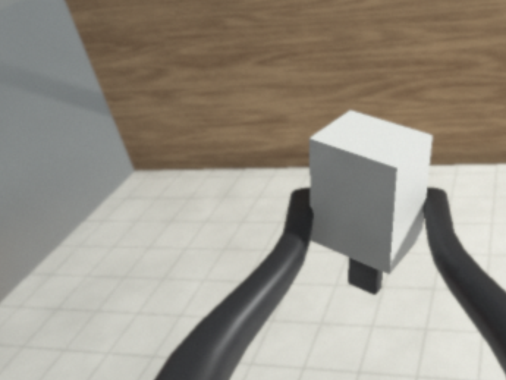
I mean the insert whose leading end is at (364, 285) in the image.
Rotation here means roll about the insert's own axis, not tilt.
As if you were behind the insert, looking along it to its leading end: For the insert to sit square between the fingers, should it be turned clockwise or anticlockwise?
anticlockwise

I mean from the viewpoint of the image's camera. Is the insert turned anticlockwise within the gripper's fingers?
no
